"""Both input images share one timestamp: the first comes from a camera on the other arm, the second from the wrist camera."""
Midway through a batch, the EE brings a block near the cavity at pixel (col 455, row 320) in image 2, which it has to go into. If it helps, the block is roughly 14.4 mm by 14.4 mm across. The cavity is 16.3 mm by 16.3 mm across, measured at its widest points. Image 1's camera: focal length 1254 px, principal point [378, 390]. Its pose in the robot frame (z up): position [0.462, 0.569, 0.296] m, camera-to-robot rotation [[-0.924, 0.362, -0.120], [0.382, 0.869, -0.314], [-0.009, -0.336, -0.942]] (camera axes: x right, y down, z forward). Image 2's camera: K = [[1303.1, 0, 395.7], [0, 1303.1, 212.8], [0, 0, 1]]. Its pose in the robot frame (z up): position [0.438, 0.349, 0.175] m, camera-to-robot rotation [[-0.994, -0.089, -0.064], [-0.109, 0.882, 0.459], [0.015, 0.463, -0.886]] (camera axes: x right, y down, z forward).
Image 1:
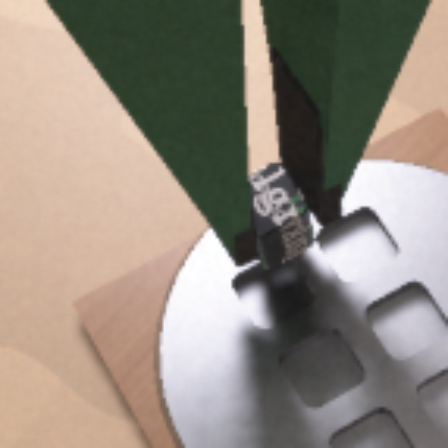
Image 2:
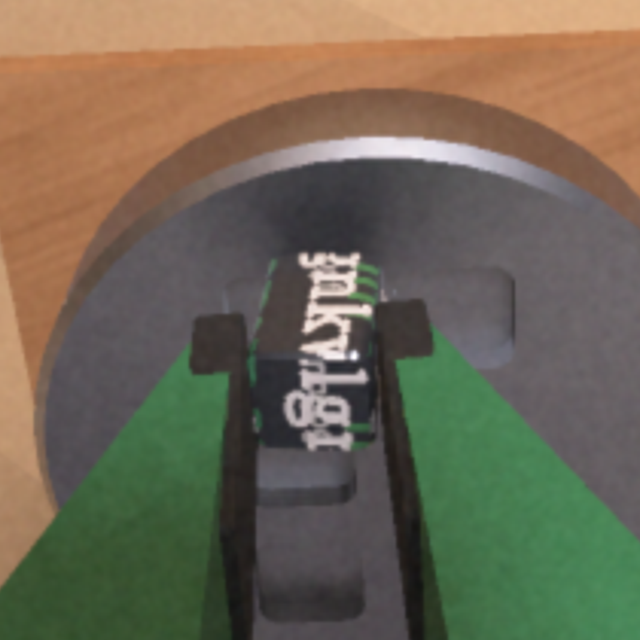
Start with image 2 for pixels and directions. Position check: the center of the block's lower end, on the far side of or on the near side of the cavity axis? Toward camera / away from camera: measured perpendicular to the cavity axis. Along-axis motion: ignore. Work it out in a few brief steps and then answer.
Image 2: leading end at [329, 299], cavity at [455, 320]
Image 1: leading end at [277, 234], cavity at [357, 244]
Let g be the gap along the axis, d the offset away from image 2's camera, and s the offset to the right in image 2
s ≈ -16.5 mm
In image 2 it looks -4.2 mm out along the axis: 0.54 g + 0.84 d + 0.07 s = -4.2
In image 1 it looks 3.3 mm out along the axis: 0.44 g - 0.8 d + 0.4 s = 3.3
Solving: g = 7.3 mm, d = -8.3 mm
Answer: near side
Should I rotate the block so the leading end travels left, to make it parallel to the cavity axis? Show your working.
Leading end at [329, 299]
20 mm back along its center line: [312, 400]
If it were straight, that would be at [324, 390]
The difference has a component of 12.7 px left
At about 8.74 px/mm, that's 12.7 / 8.74 = 1.5 mm
Its tail end leans asin(1.5 / 20) = 4° that way, so its leading end points right
Answer: yes
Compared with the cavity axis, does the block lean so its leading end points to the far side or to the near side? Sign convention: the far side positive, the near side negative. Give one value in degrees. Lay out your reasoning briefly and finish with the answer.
Leading end at [329, 299]
20 mm back along its center line: [312, 400]
If it were straight, that would be at [324, 390]
The difference has a component of 10.3 px to the far side
At about 7.18 px/mm, that's 10.3 / 7.18 = 1.4 mm
Its tail end leans asin(1.4 / 20) = 4° that way, so its leading end points to the near side
Answer: -4
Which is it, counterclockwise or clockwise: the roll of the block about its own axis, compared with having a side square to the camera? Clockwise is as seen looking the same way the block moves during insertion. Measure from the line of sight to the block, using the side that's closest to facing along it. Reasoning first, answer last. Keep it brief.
Across its leading end, its midline runs from [277, 299] to [380, 299]
Square to the camera, that would run from [278, 290] to [380, 307]
So it's rolled about 12° counterclockwise
Answer: counterclockwise
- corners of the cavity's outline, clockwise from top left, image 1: [310, 233], [369, 202], [404, 254], [345, 286]
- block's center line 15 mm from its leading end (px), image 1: [269, 209]
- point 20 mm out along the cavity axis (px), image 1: [355, 204]
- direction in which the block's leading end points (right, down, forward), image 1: [0.04, 0.24, 0.97]
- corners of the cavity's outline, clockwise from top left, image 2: [392, 270], [515, 265], [515, 367], [397, 372]
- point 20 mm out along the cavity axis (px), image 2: [464, 407]
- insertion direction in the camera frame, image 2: [-0.02, -0.46, 0.89]
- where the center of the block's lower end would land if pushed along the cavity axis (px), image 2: [330, 270]
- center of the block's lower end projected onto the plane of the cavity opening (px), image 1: [280, 248]
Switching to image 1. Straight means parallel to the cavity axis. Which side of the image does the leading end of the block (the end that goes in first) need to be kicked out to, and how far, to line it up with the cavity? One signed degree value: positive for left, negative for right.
2°
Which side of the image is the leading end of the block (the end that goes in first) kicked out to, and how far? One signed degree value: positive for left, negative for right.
-2°
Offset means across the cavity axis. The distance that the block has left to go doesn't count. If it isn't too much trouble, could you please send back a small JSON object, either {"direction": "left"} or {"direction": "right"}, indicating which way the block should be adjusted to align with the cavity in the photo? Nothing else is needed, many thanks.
{"direction": "right"}
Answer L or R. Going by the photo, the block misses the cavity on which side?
L
